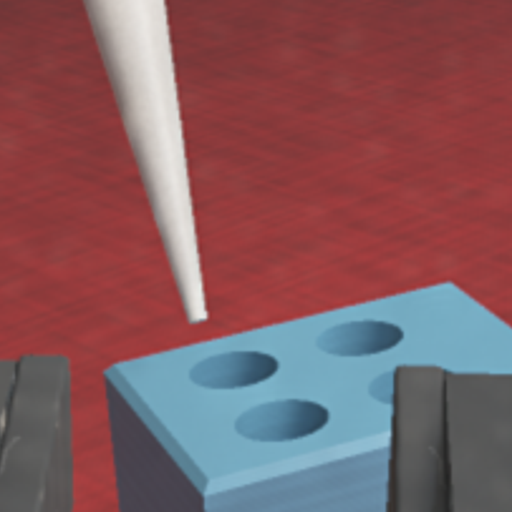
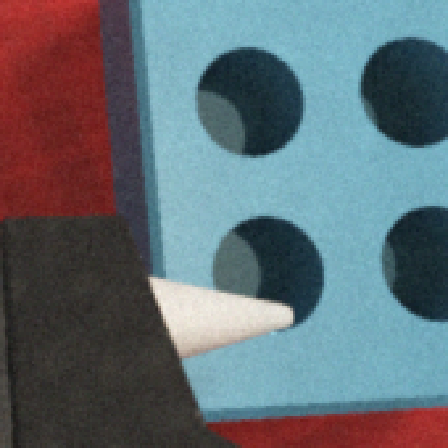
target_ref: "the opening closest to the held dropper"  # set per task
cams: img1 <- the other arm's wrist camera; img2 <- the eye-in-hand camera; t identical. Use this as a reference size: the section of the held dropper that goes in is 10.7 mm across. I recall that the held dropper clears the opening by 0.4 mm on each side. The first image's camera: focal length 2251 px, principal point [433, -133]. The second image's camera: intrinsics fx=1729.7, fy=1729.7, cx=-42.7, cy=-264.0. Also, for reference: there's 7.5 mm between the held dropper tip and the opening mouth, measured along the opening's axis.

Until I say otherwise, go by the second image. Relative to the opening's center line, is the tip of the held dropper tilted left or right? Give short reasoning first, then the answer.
Tip at [282, 316]
20 mm back along its center line: [190, 320]
If it were straight, that would be at [319, 321]
The difference has a component of 123.7 px left
At about 11.43 px/mm, that's 123.7 / 11.43 = 10.8 mm
Its tail end leans asin(10.8 / 20) = 33° that way, so its tip points right
Answer: Right
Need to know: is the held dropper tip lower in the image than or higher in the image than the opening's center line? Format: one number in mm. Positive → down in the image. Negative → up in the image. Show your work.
Tip at [282, 316], opening at [268, 273]
Gap along the axis ≈ 7.5 mm
Pushed straight in, it lands at [271, 314]
Its miss has a component of 41.2 px down in the image
Scale that way ≈ 10.28 px/mm
Offset = 41.2 / 10.28 = 4.0 mm
Answer: 4.0
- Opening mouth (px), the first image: [233, 369]
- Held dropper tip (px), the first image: [197, 321]
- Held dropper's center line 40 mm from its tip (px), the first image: [130, 26]
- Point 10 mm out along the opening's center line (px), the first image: [226, 296]
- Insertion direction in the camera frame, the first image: [0.08, 0.98, 0.20]
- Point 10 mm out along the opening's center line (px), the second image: [283, 273]
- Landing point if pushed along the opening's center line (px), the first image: [203, 376]
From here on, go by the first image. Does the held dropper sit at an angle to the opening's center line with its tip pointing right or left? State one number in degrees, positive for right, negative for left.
7
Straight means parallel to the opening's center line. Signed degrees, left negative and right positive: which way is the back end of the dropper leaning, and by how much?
-7°
